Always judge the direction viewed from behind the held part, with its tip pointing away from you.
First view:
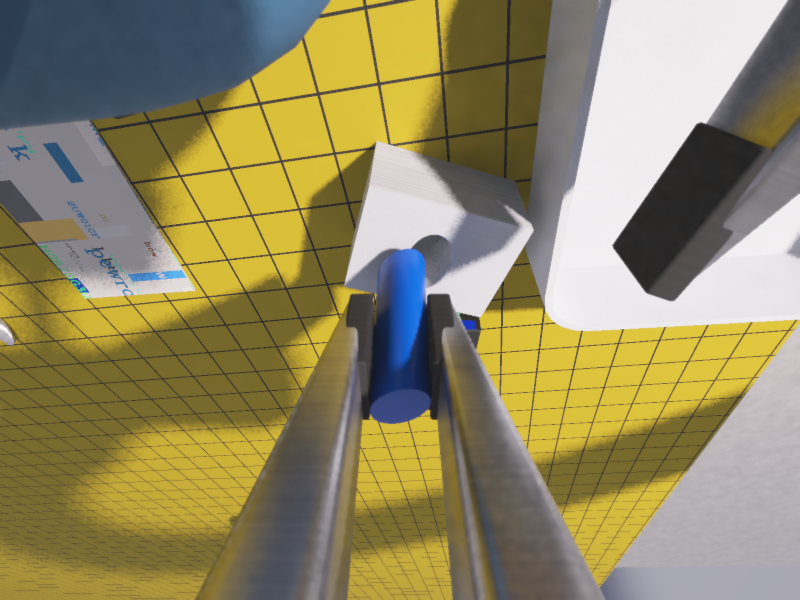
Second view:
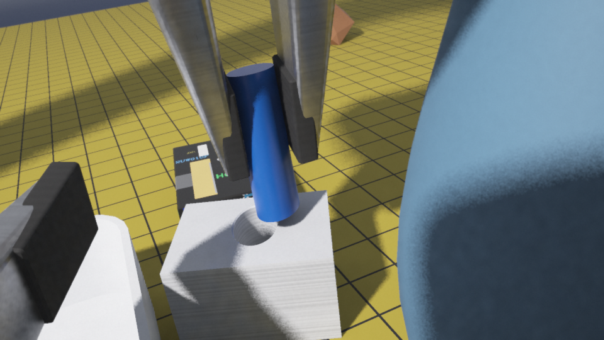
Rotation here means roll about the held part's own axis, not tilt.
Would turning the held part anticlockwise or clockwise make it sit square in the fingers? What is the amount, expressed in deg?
20° anticlockwise
